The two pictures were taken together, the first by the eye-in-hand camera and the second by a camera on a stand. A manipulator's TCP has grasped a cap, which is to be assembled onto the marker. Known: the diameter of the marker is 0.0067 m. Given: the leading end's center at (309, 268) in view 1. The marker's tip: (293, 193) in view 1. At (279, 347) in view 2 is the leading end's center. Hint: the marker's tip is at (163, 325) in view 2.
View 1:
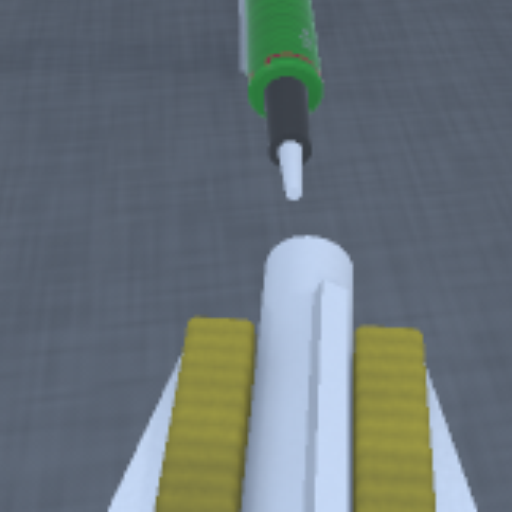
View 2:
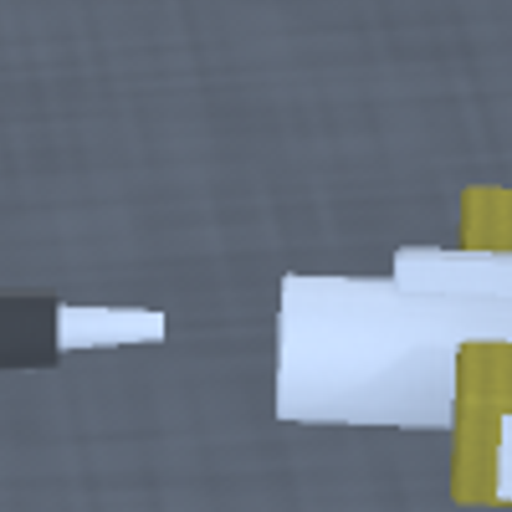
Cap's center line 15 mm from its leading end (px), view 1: (303, 381)
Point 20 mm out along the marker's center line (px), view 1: (304, 328)
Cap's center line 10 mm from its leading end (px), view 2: (414, 354)
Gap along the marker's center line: 9 mm
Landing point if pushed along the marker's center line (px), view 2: (161, 349)
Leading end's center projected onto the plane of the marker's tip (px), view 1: (304, 214)
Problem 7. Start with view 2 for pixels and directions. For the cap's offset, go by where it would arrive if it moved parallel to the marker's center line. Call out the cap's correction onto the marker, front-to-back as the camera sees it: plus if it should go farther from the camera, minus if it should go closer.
-3 mm
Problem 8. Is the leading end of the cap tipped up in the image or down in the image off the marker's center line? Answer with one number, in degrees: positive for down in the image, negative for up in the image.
-4
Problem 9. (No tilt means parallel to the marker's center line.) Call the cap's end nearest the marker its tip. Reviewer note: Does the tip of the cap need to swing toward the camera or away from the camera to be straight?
The tip needs to swing 5° toward the camera.
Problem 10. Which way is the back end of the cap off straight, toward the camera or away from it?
Toward the camera, by 5°.
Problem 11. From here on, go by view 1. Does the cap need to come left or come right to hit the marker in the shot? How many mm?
Left, 1 mm
